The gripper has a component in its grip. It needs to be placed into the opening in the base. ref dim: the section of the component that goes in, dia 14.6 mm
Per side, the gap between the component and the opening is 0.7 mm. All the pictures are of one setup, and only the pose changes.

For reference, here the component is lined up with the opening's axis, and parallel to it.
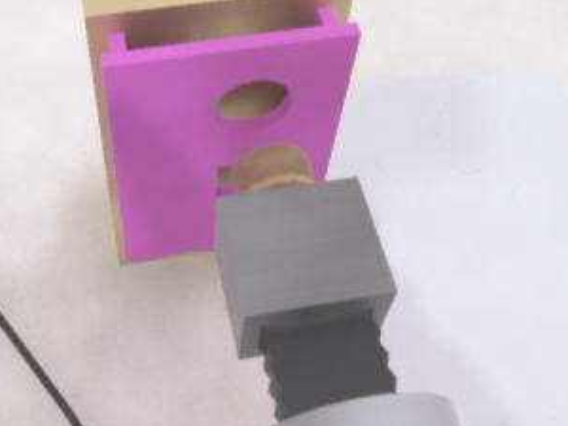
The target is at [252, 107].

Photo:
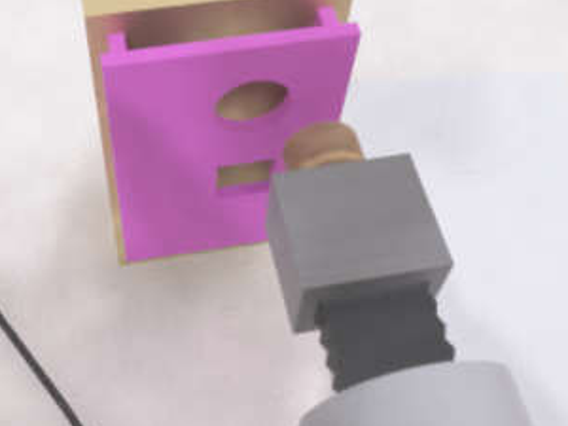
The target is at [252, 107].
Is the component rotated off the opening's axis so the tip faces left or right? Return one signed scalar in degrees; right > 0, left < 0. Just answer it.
0
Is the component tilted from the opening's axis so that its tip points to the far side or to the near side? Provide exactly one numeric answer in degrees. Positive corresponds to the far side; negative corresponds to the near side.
0
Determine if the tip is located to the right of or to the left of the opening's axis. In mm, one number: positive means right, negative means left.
10.0
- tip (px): [318, 143]
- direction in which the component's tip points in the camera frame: [-0.18, -0.80, 0.57]

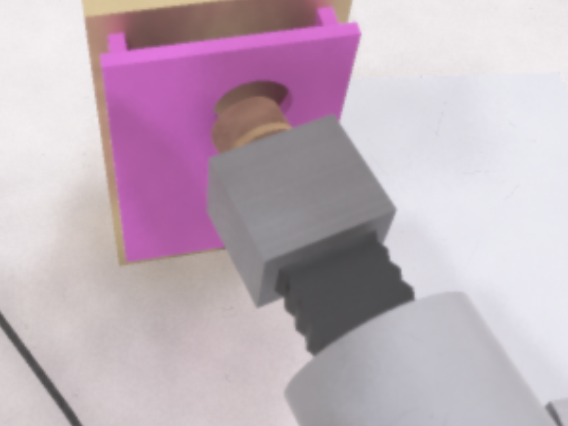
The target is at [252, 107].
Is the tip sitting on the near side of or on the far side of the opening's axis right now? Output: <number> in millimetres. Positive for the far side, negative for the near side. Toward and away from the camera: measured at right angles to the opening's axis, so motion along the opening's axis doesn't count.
-0.9
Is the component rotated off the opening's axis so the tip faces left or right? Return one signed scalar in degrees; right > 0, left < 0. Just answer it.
-13
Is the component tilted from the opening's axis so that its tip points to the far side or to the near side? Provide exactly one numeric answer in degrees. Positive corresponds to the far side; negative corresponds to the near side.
-3
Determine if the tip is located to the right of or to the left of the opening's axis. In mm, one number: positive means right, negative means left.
-2.5
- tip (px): [243, 121]
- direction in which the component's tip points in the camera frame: [-0.40, -0.75, 0.53]
